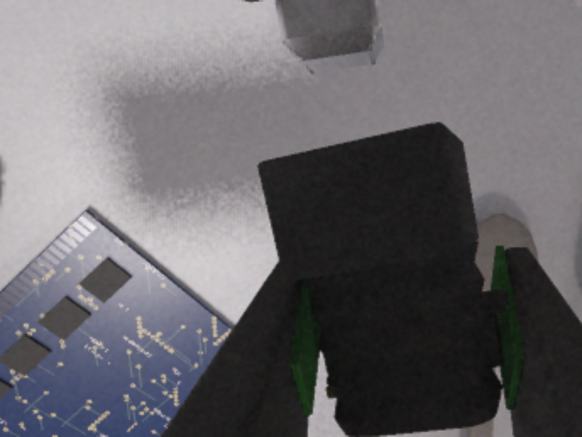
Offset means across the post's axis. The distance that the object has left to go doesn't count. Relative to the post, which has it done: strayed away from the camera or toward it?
toward
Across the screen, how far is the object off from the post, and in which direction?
1.9 mm to the right
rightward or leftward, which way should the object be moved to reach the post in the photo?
leftward
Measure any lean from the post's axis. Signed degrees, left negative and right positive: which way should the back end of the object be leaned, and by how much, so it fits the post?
-2°
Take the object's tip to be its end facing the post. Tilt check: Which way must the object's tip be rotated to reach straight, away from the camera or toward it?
The tip must be rotated 3° toward the camera.
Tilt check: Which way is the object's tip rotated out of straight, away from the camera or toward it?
The tip is rotated 3° away from the camera.
